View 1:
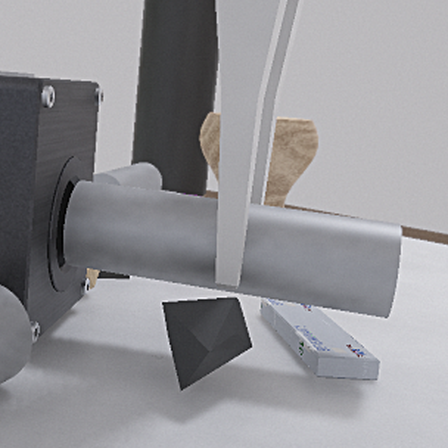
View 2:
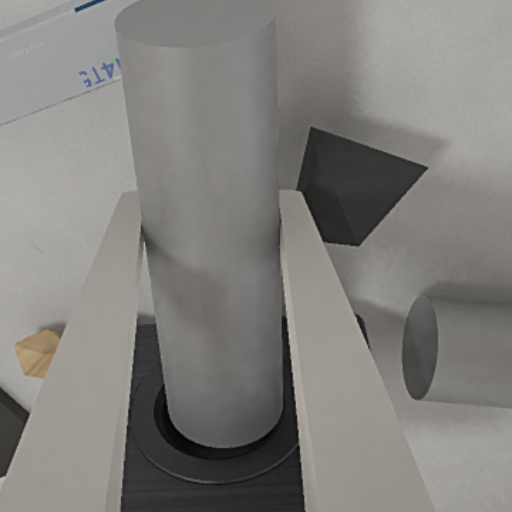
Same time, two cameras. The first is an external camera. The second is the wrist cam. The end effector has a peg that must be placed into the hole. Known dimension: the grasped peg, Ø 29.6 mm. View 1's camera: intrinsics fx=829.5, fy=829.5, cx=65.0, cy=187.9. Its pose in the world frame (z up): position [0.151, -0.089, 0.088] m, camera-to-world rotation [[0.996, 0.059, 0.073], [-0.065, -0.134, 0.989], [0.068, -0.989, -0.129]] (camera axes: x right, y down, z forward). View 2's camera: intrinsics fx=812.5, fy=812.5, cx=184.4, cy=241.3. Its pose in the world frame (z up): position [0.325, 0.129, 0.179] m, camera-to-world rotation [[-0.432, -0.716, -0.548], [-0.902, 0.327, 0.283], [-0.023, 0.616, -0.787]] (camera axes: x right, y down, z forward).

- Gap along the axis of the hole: 2 mm
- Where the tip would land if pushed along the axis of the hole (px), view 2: [226, 408]
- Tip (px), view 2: [225, 402]
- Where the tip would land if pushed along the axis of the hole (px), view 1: [69, 222]

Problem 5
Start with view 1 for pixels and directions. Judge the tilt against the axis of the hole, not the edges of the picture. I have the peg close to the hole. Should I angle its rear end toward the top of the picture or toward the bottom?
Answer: Top

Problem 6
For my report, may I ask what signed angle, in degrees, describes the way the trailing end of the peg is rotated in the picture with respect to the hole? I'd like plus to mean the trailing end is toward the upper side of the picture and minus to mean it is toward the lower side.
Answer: -2°
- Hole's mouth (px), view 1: [70, 224]
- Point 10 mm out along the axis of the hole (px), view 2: [215, 379]
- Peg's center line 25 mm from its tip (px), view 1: [147, 233]

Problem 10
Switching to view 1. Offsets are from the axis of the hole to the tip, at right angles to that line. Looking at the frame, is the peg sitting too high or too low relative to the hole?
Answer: Too high

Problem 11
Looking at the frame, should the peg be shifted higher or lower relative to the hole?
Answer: Lower

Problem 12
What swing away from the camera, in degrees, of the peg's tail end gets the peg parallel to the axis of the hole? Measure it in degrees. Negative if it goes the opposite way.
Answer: +1
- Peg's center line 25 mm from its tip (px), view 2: [219, 330]
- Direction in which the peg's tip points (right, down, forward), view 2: [0.08, 0.81, 0.59]
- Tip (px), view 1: [76, 222]

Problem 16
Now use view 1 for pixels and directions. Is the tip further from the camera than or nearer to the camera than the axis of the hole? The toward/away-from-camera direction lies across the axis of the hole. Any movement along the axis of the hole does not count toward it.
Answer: Nearer

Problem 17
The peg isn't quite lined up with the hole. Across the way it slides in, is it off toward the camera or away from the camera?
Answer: toward
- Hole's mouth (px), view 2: [219, 405]

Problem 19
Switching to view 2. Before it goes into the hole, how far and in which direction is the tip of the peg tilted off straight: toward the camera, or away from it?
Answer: 2° toward the camera
